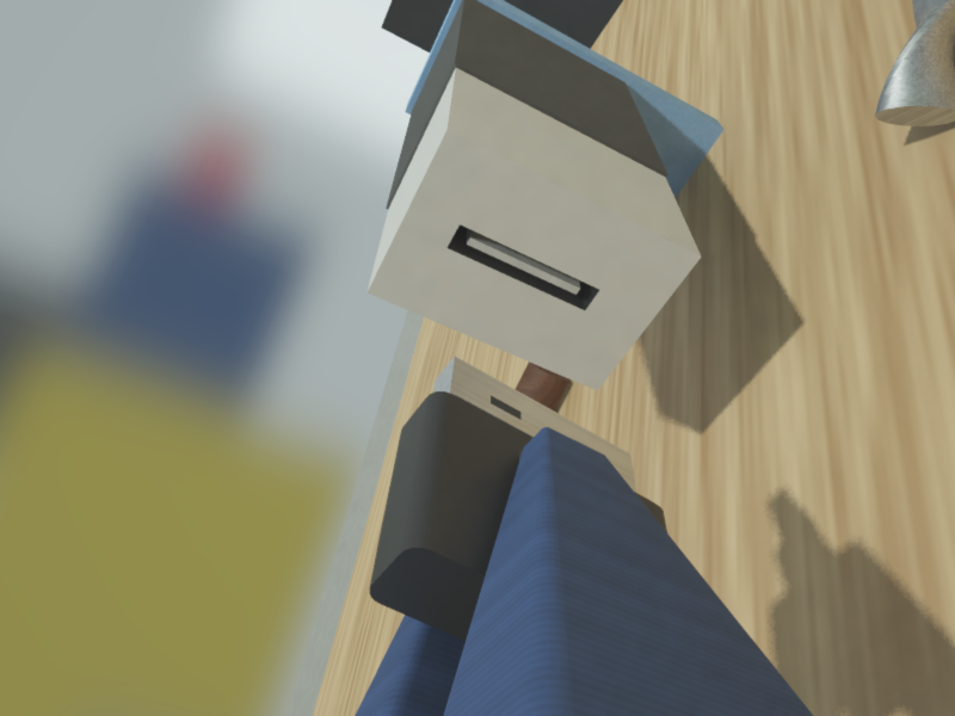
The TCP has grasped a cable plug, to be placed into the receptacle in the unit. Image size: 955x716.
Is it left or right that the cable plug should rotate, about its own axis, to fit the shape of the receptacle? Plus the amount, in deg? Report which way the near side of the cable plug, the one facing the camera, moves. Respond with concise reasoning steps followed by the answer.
Across its leading end, its midline runs from (444, 367) to (619, 463)
Matched to the receptacle, that would run from (439, 375) to (625, 456)
So it's rolled about 6° right
Answer: Left, 6 degrees

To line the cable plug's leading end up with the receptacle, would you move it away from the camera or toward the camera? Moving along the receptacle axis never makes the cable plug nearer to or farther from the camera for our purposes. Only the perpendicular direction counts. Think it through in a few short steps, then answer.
Leading end at (535, 417), receptacle at (524, 269)
Gap along the axis ≈ 39.6 mm
Pushed straight in, it lands at (524, 259)
Its miss has a component of 10.1 px toward the camera
Scale that way ≈ 5.34 px/mm
Offset = 10.1 / 5.34 = 1.9 mm
Answer: Away

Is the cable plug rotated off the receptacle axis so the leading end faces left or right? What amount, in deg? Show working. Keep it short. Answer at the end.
Leading end at (535, 417)
10 mm back along its center line: (536, 474)
If it were straight, that would be at (539, 475)
The difference has a component of 2.9 px left
At about 9.02 px/mm, that's 2.9 / 9.02 = 0.3 mm
Its rear end leans asin(0.3 / 10) = 2° that way, so its leading end points right
Answer: Right, 2 degrees

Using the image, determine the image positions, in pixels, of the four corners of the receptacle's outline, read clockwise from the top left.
(459, 224), (600, 289), (585, 310), (446, 248)

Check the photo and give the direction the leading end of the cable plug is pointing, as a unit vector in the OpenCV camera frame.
[0.05, -0.58, 0.82]

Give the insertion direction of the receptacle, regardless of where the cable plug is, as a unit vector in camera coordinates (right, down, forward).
[0.02, -0.59, 0.81]

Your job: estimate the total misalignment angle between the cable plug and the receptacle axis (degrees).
2 degrees
